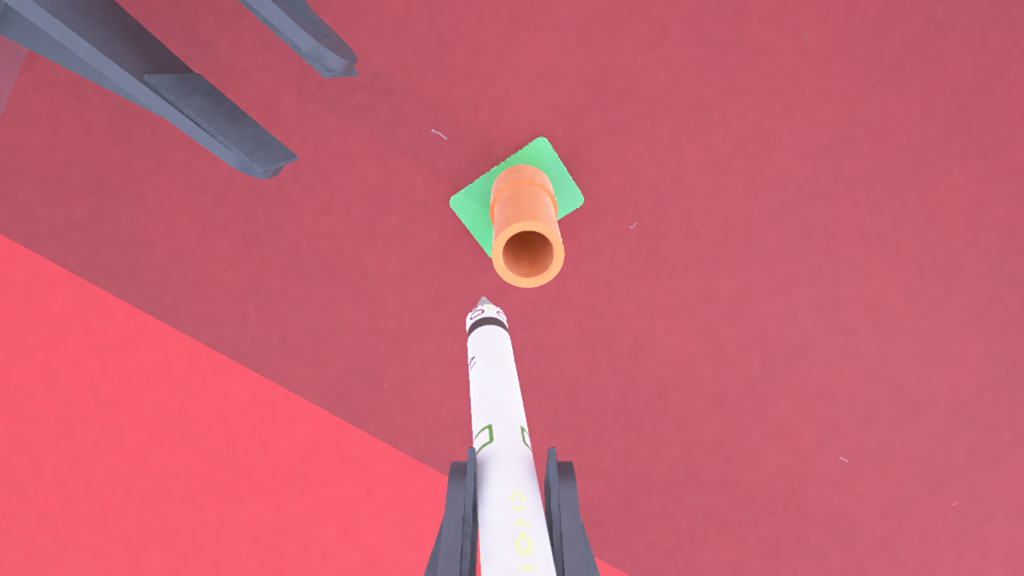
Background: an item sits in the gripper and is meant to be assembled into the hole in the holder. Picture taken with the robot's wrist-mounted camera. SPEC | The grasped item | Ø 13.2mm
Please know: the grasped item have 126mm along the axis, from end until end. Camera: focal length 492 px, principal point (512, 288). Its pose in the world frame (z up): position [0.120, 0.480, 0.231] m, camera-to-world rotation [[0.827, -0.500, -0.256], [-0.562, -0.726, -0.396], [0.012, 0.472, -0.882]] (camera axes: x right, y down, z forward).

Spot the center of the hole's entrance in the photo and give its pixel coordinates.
(528, 255)

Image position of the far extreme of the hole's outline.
(527, 279)

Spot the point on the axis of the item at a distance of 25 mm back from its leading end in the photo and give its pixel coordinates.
(488, 337)

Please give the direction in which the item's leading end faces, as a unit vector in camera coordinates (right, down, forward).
[-0.11, -0.48, 0.87]

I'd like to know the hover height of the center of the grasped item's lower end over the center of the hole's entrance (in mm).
9.7

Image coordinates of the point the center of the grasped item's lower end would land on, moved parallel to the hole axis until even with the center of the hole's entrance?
(484, 285)

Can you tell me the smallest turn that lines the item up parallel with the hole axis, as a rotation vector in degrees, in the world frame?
[-4, -5, 0]

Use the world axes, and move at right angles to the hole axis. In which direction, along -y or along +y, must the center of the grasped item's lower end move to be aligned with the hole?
+y

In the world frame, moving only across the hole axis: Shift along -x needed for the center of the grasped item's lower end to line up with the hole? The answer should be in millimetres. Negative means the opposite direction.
-20.2

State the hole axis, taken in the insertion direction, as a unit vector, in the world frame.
[0.00, 0.00, -1.00]

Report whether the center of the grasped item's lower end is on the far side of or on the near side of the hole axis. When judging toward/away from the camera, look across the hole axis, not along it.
far side

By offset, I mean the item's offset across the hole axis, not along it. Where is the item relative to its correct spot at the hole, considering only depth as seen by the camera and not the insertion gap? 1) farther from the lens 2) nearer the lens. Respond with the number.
1

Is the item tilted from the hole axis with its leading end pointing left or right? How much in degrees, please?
6° left
